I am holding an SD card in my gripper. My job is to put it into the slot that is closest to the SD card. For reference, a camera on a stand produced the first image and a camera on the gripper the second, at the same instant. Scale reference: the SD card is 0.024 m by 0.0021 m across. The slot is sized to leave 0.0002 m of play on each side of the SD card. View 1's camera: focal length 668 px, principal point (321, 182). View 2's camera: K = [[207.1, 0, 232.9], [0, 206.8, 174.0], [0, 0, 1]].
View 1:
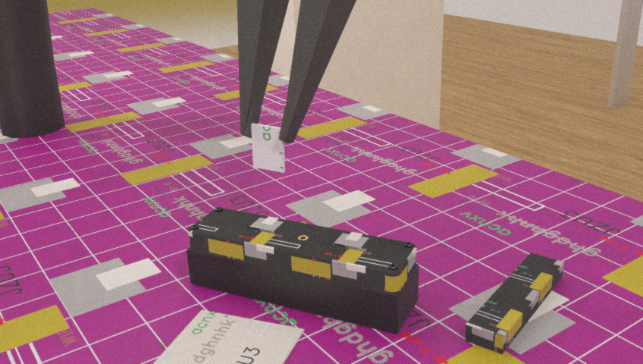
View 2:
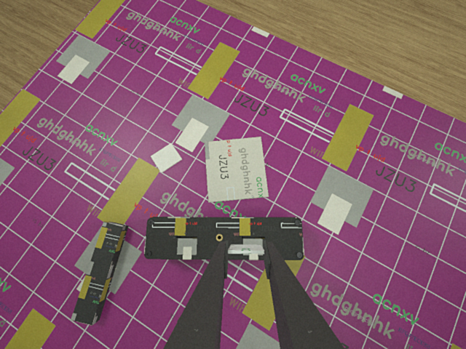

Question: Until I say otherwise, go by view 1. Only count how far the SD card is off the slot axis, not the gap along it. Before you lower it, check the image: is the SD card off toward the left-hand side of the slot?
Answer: No
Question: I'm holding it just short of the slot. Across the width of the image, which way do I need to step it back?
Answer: To the left.
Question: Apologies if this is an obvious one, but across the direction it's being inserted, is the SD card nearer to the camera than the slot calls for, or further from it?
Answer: nearer
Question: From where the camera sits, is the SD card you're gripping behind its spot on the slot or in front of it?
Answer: In front
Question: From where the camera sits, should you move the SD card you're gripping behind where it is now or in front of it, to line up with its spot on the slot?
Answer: Behind
